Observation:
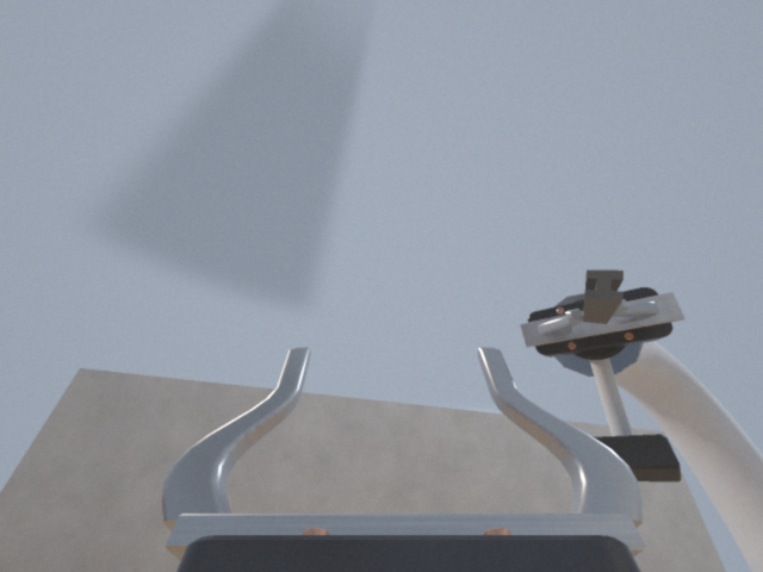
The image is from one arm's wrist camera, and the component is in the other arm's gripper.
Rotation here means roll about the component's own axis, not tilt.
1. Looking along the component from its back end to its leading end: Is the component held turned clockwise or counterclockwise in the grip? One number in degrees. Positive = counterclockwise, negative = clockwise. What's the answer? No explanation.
20

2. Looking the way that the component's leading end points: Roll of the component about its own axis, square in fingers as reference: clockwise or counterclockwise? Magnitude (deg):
counterclockwise, 20 degrees

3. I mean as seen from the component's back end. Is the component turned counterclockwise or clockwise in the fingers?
counterclockwise

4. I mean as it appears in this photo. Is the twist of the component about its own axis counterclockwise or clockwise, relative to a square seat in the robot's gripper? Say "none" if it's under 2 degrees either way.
clockwise
